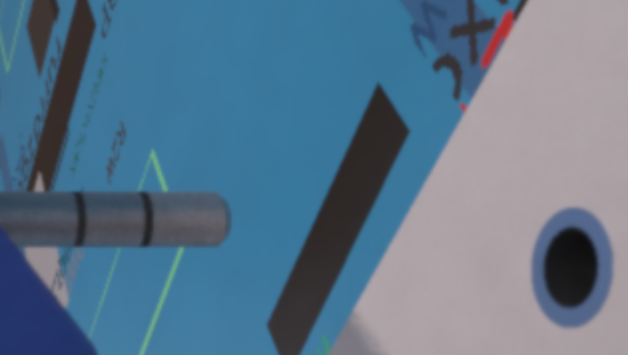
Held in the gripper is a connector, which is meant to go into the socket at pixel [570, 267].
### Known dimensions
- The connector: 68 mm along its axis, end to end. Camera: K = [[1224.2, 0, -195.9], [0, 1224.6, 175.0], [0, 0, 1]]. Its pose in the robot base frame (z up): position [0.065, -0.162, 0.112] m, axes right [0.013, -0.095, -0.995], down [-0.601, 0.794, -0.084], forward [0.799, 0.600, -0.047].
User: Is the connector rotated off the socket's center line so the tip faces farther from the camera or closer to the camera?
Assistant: closer
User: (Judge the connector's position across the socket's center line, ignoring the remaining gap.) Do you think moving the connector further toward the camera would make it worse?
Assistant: No
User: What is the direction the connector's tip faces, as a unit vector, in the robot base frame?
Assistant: [0.01, -0.10, -1.00]
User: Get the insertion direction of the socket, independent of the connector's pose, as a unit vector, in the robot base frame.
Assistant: [0.00, 0.00, -1.00]
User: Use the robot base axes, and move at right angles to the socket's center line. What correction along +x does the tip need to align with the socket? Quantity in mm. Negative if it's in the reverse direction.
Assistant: -30.8
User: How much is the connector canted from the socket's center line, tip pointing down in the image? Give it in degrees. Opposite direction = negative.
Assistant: -5
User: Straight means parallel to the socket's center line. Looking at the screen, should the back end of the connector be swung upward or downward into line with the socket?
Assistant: upward
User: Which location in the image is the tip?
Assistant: [224, 219]
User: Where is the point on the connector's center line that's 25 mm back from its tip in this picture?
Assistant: [5, 219]
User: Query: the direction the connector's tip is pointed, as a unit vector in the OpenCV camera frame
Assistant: [1.00, 0.00, 0.00]
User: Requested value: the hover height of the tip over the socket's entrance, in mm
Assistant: 14.9 mm
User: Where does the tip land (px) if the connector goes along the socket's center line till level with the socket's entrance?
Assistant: [351, 230]
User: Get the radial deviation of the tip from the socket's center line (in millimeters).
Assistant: 37.6 mm
